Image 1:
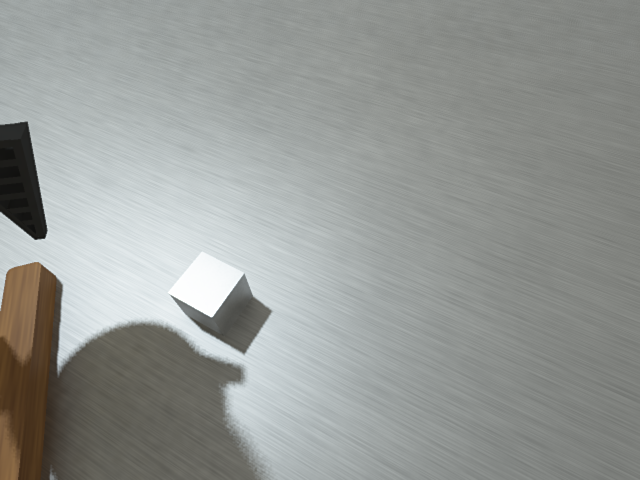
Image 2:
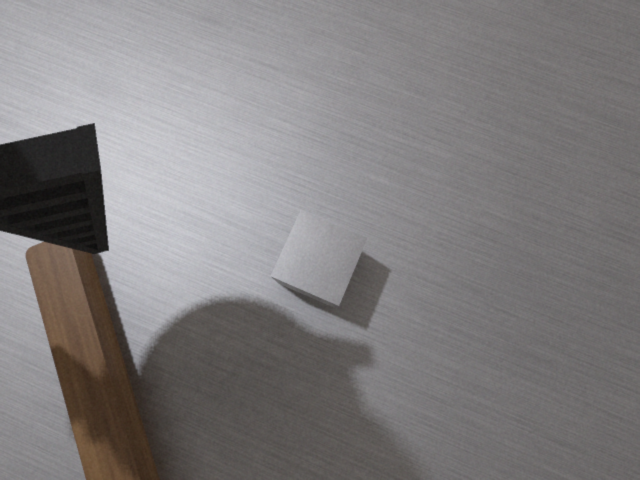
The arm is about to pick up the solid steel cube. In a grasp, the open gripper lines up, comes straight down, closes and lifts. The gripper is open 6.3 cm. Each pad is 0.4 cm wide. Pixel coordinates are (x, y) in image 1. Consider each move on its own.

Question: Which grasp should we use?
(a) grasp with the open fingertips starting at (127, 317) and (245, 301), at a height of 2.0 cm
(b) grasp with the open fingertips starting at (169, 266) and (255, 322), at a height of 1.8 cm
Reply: (b)

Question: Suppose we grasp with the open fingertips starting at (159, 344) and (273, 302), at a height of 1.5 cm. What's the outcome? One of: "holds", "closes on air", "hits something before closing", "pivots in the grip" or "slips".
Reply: slips

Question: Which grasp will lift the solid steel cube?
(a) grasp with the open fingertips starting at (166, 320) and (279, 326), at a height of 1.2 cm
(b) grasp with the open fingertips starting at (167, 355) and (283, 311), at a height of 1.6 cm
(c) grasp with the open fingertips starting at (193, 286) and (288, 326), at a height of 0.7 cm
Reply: (c)

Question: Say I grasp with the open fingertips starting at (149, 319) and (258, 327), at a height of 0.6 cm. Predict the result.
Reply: It slips out as the fingers close.

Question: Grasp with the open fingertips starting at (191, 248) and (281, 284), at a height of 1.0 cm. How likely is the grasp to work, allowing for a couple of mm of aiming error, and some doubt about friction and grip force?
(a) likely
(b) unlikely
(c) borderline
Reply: b
